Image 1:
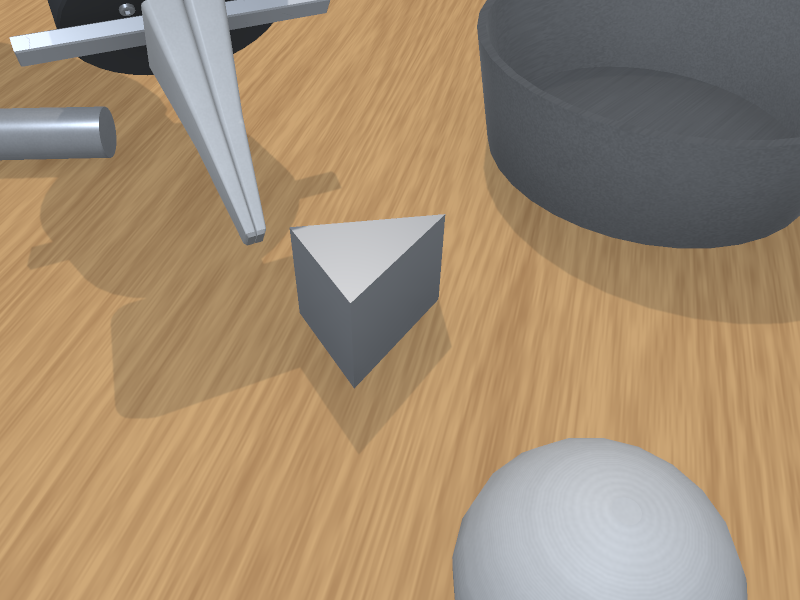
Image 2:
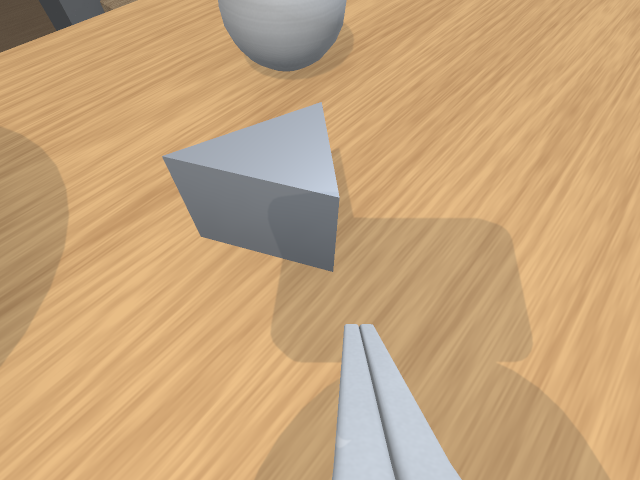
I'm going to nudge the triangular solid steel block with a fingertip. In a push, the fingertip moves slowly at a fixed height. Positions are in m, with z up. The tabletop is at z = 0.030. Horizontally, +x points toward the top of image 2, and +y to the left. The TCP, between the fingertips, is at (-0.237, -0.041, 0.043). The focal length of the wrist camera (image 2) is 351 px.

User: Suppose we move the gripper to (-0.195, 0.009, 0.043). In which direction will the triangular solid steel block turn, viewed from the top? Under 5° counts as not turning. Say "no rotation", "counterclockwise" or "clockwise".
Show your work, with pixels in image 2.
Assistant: The push goes from (357, 342) to (189, 208).
In image 2, it goes mostly left.
The center of mass is at (280, 194). Projected to the push's height, it's at (282, 205).
The push's line passes below the center of mass.
Pushing left, below the center of mass, turns it clockwise.
Answer: clockwise

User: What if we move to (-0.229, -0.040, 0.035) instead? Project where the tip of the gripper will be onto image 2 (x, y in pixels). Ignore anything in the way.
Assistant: (348, 323)
